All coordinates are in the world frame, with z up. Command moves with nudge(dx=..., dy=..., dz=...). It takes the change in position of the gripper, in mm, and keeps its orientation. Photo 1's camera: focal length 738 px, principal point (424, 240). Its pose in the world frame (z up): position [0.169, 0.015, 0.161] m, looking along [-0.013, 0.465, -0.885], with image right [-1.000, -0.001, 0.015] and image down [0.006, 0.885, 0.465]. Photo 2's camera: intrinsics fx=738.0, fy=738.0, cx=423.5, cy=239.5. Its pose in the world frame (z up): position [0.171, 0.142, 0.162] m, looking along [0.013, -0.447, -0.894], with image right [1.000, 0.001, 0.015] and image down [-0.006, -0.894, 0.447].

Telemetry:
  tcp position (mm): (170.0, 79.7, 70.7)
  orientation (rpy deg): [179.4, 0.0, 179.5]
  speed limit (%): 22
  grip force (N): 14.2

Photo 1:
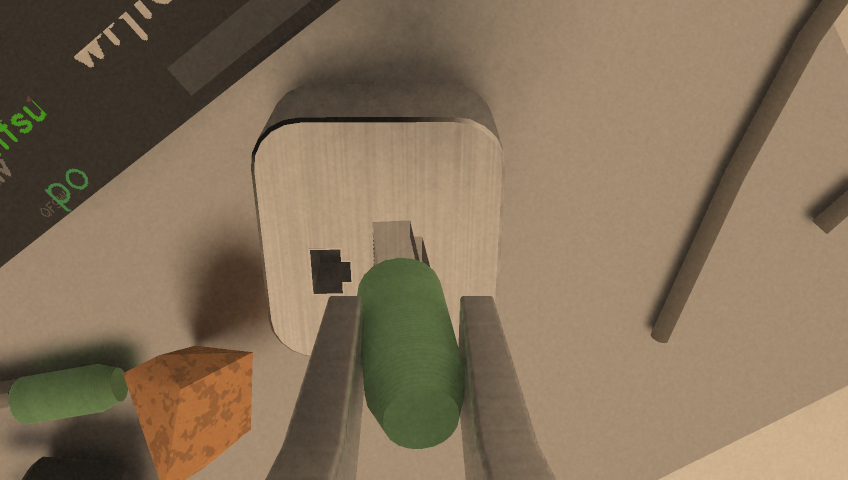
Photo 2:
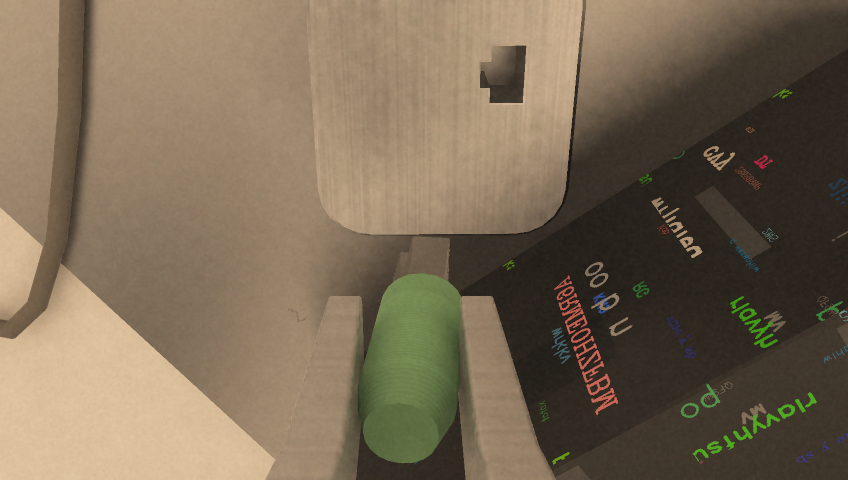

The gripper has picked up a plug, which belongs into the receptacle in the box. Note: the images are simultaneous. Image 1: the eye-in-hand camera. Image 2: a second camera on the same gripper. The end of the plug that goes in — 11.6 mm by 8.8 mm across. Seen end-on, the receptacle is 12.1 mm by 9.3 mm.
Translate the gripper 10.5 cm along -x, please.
nudge(dx=-105.0, dy=0.0, dz=0.0)

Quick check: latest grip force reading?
14.2 N

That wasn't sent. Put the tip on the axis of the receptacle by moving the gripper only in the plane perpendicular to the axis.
nudge(dx=16.9, dy=25.7, dz=0.0)
